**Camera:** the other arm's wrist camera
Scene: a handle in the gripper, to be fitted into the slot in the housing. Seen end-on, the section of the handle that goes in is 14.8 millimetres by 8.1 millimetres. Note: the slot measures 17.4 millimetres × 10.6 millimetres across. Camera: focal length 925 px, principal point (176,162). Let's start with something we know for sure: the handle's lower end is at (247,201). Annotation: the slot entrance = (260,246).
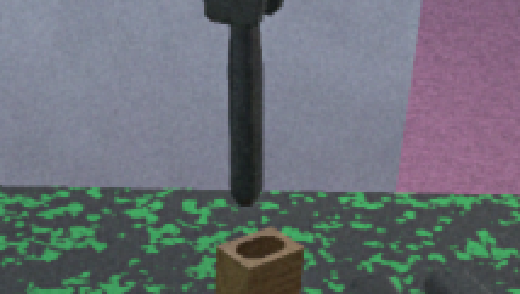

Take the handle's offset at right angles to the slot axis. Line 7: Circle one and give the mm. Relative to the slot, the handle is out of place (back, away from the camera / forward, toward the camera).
Back, away from the camera, 3.3 mm
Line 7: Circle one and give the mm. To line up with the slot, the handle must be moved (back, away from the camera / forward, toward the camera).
Forward, toward the camera, 3.3 mm
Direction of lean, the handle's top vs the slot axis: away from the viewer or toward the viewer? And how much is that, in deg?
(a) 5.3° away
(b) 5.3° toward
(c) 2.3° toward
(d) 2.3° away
a
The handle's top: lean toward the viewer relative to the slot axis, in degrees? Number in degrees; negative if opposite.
-5.3
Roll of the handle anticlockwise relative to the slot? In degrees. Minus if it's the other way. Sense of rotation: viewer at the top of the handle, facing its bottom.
30.6
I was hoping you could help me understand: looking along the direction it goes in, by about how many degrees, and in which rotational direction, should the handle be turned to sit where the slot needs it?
30.6° clockwise
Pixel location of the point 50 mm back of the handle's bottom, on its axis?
(245,43)
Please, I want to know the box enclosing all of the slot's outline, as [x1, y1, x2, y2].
[235, 235, 285, 259]
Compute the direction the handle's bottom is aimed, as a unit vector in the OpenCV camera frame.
[0.04, 0.94, 0.34]
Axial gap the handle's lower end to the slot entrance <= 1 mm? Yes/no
no
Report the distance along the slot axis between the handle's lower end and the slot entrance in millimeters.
14.0 mm
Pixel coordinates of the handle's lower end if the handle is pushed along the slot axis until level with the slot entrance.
(245,240)
